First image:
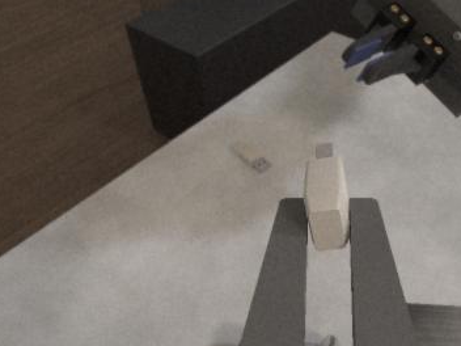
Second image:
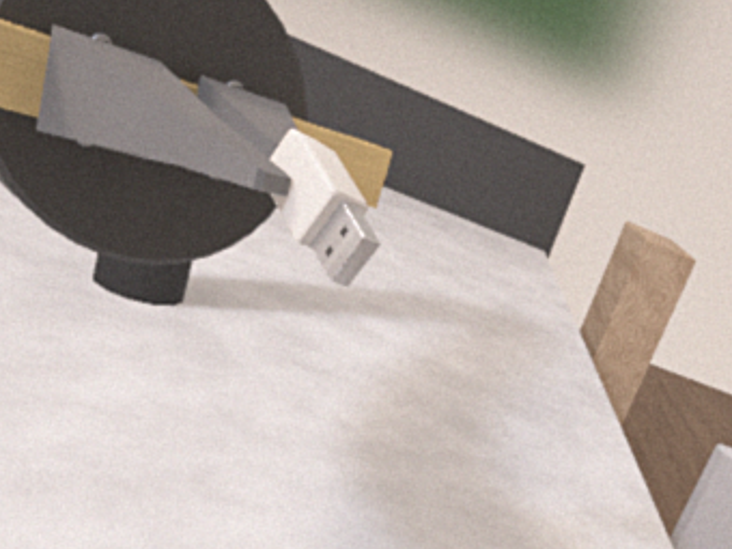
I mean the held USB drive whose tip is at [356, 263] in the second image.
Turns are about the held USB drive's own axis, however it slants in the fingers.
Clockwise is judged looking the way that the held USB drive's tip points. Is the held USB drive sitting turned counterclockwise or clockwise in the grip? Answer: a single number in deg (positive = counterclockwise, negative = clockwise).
9.3
